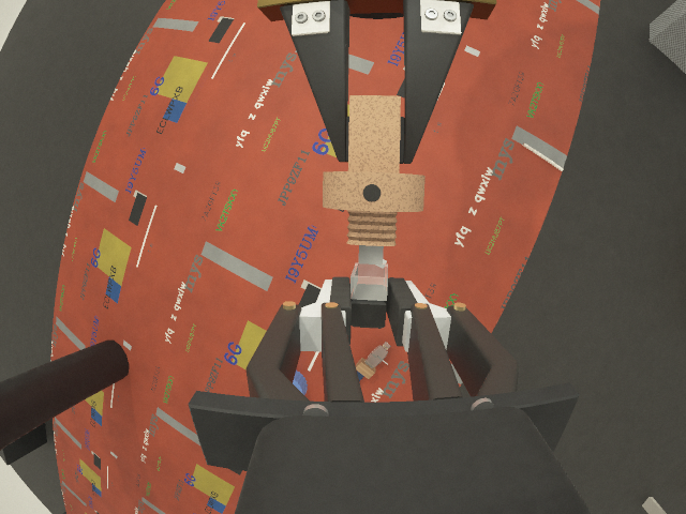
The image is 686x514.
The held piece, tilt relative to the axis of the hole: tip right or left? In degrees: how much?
0 degrees
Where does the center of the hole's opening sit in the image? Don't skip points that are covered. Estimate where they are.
[370, 269]
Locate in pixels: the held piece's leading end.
[371, 259]
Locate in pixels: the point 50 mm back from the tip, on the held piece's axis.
[375, 146]
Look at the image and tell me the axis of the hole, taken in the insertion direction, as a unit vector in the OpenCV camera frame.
[-0.02, 0.97, 0.23]
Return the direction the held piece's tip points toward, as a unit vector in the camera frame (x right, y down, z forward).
[-0.02, 0.97, 0.23]
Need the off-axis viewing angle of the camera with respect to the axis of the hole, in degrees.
75 degrees
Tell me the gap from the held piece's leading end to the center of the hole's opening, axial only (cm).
0.49 cm
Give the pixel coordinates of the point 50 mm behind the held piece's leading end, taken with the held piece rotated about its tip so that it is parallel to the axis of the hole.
[374, 146]
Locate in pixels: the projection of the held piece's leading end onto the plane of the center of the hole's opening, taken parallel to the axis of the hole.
[370, 269]
